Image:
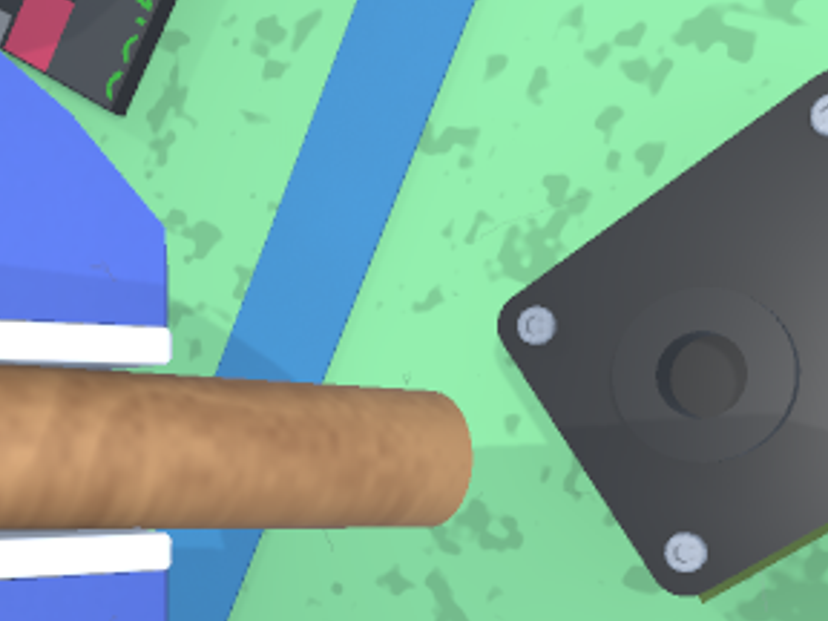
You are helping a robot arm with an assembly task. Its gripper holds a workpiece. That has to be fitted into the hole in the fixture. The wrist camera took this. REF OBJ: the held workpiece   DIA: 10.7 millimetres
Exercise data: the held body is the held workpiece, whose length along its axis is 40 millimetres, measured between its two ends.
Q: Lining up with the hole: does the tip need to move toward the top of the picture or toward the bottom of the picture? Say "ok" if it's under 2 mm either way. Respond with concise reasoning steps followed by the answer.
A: Tip at (427, 459), hole at (700, 374)
Gap along the axis ≈ 74.6 mm
Pushed straight in, it lands at (642, 447)
Its miss has a component of 72.6 px toward the bottom of the picture
Scale that way ≈ 7.89 px/mm
Offset = 72.6 / 7.89 = 9.2 mm
=> up

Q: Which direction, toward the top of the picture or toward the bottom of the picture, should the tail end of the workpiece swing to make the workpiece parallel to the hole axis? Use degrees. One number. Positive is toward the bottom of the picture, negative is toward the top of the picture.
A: +2

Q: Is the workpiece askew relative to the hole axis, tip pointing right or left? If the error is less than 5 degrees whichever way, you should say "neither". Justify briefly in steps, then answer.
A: Tip at (427, 459)
30 mm back along its center line: (69, 448)
If it were straight, that would be at (234, 469)
The difference has a component of 200.2 px left
At about 13.48 px/mm, that's 200.2 / 13.48 = 14.9 mm
Its tail end leans asin(14.9 / 30) = 30° that way, so its tip points right
=> right

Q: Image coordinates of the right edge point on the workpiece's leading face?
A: (472, 459)

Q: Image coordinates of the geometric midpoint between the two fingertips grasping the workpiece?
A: (143, 447)

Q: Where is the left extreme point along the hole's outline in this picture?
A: (655, 375)

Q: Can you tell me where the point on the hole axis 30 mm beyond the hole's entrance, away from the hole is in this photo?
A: (648, 364)
